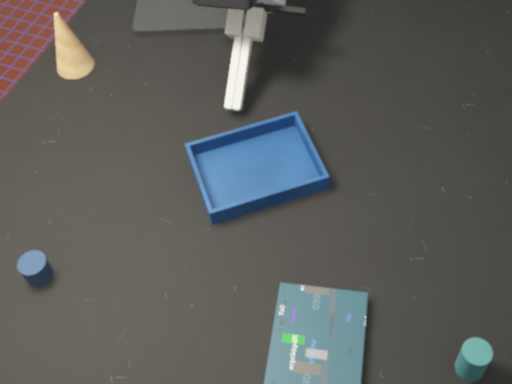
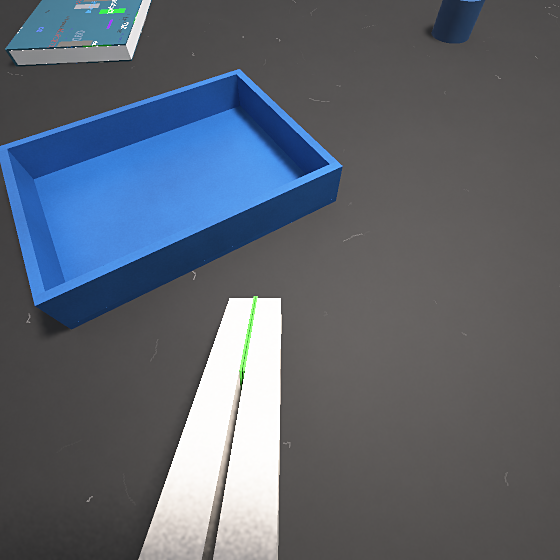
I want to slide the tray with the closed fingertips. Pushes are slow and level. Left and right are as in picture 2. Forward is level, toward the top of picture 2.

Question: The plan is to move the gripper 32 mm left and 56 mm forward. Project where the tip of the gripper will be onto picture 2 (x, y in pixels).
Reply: (189, 198)

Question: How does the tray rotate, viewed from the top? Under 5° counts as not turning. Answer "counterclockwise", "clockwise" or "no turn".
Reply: no turn

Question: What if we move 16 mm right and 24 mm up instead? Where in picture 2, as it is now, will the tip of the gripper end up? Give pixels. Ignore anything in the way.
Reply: (304, 276)

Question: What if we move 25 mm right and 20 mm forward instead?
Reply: (321, 265)
